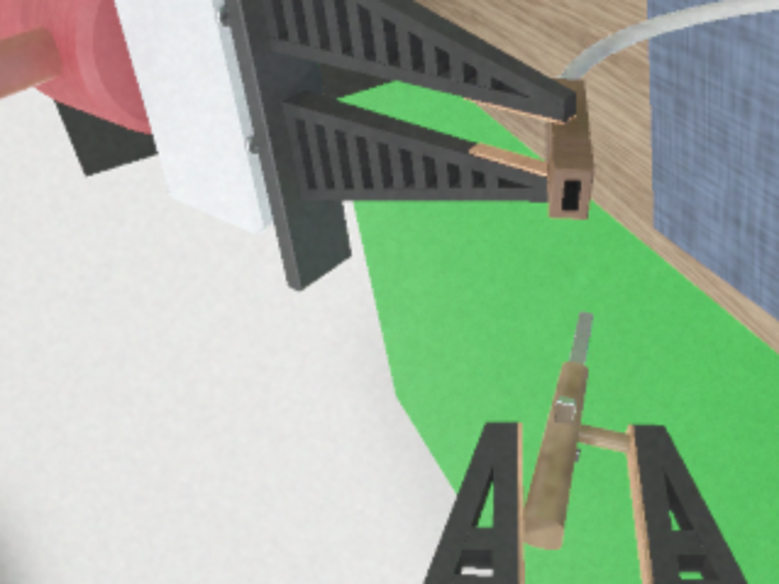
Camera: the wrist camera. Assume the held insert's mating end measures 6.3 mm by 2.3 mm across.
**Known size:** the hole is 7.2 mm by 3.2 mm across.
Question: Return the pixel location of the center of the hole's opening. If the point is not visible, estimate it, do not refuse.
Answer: [571, 195]

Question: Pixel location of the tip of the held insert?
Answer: [585, 323]

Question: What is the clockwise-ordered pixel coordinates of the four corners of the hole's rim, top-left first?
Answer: [564, 179], [582, 180], [577, 211], [560, 210]

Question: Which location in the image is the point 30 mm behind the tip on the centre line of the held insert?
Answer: [550, 488]

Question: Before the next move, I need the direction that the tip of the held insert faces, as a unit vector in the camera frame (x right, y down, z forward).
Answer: [0.24, -0.70, 0.68]

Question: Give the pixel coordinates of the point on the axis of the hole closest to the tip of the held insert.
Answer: [578, 298]

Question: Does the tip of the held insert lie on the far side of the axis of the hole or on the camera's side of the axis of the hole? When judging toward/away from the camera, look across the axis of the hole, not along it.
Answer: Far side

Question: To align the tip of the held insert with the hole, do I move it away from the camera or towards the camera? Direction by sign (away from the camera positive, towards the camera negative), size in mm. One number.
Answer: -5.7

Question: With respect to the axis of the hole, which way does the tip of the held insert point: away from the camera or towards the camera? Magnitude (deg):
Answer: Towards, 8.0 degrees

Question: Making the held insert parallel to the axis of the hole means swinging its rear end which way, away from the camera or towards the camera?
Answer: Towards

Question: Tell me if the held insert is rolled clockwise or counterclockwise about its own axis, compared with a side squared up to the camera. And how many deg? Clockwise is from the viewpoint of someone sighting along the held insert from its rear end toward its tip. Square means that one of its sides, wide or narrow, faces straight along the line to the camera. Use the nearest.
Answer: Counterclockwise, 2.1 degrees

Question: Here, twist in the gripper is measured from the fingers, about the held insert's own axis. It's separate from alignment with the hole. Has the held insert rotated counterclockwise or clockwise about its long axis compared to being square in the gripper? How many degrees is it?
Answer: Clockwise, 0.2 degrees

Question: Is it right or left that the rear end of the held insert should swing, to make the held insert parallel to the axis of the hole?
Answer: Right

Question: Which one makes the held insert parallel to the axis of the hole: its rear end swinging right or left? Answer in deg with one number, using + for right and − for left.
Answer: +12.9
